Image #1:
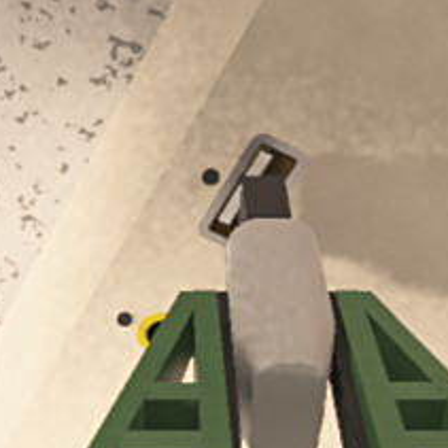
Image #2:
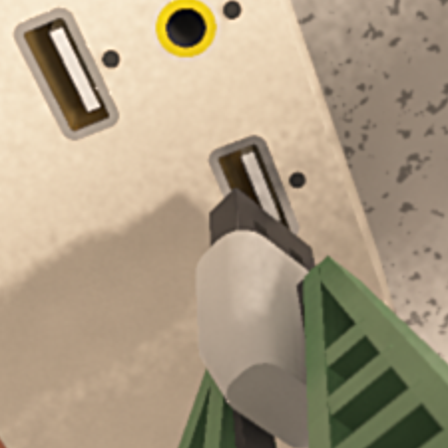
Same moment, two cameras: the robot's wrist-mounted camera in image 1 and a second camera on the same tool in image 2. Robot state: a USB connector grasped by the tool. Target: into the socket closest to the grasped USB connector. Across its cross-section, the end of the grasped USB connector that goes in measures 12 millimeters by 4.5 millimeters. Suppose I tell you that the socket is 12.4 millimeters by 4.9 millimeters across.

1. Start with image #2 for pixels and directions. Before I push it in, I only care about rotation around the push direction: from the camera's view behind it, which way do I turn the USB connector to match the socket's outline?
Clockwise

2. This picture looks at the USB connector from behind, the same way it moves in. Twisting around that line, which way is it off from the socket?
Counterclockwise.

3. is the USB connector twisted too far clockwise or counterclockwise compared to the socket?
counterclockwise

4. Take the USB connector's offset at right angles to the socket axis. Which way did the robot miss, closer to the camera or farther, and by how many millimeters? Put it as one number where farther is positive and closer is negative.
+0.7 mm

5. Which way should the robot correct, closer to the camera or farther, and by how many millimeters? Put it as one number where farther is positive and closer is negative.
-0.7 mm

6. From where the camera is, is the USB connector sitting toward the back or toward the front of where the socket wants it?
back
